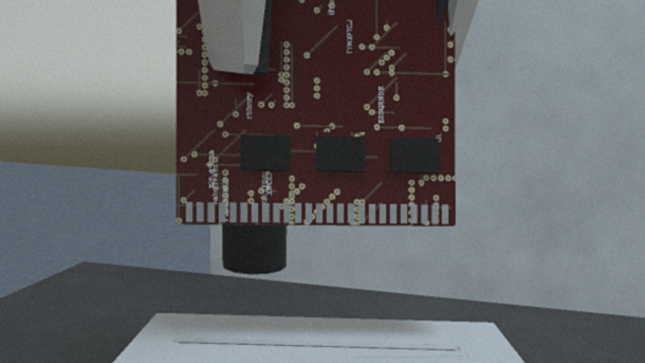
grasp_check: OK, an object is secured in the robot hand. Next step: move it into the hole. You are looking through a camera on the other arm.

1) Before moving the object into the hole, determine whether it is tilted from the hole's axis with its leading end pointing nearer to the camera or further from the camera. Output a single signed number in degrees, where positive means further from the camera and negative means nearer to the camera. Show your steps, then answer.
If it were straight, the object would be seen about 82° from end-on
It's seen about 95° from end-on
Its rear end leans 95 - 82 = 13° further from the camera, so its leading end points nearer to the camera
Final answer: -13
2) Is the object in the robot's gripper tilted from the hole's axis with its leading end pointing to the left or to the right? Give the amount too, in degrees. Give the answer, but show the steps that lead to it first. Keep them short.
Leading end at (318, 225)
30 mm back along its center line: (318, 66)
If it were straight, that would be at (322, 59)
The difference has a component of 4.7 px to the left
At about 5.43 px/mm, that's 4.7 / 5.43 = 0.9 mm
Its rear end leans asin(0.9 / 30) = 2° that way, so its leading end points to the right
Final answer: Right, 2 degrees
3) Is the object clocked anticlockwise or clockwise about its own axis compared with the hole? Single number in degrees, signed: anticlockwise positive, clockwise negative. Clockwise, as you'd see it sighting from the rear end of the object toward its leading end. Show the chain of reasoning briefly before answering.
Across its leading end, its midline runs from (180, 224) to (451, 226)
Matched to the hole, that would run from (181, 225) to (453, 225)
So it's rolled about 5° anticlockwise
Final answer: 5
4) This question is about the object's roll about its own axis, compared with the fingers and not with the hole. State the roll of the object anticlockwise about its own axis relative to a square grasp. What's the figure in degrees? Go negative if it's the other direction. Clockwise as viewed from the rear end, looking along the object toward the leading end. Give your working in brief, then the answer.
Across its leading end, its midline runs from (180, 224) to (451, 226)
Square in the fingers, that would run from (187, 219) to (427, 230)
So it's rolled about 25° clockwise
Final answer: -25
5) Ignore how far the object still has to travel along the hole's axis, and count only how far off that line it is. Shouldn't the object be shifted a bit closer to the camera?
Yes
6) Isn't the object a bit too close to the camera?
No
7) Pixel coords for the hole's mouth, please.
(317, 344)
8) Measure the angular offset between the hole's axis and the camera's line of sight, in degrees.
74 degrees
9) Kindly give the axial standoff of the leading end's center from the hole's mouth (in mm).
22.3 mm
